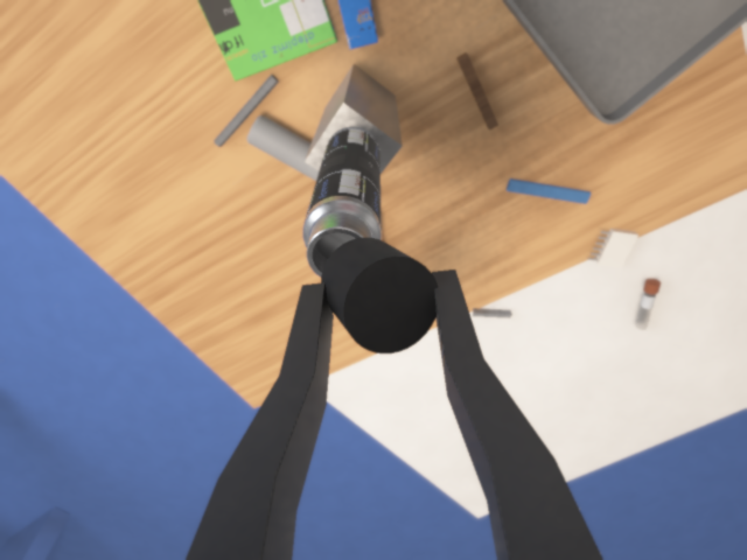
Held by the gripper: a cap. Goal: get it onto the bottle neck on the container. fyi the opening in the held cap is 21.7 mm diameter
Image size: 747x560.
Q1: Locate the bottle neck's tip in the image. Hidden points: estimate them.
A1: (339, 256)
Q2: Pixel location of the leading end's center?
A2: (363, 279)
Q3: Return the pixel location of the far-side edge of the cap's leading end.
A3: (363, 320)
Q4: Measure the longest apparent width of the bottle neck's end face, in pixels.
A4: 63 px
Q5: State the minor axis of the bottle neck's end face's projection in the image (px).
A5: 53 px
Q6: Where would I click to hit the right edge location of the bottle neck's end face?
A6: (370, 259)
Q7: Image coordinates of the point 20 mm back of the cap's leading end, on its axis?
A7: (387, 301)
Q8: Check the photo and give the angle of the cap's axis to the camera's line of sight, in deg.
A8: 25.0°
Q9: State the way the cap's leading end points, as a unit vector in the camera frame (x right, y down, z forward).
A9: [-0.32, -0.26, 0.91]
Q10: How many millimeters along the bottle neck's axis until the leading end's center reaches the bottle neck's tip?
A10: 13.1 mm
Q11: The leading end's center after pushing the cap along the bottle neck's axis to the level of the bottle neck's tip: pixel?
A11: (364, 256)
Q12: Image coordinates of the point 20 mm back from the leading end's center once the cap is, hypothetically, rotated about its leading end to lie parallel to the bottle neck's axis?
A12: (361, 322)
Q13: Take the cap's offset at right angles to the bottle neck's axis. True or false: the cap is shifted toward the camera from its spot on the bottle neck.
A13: True
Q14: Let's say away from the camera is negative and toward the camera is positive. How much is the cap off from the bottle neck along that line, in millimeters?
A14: +0.8 mm
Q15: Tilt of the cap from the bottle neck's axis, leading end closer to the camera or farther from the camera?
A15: farther
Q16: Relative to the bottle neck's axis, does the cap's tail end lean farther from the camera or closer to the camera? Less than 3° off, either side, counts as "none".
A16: closer
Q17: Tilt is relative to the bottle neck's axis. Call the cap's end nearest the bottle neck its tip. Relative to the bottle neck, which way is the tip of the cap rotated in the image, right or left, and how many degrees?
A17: Left, 18.3 degrees
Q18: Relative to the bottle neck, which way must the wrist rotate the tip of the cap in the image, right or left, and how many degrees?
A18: Right, 18.3 degrees
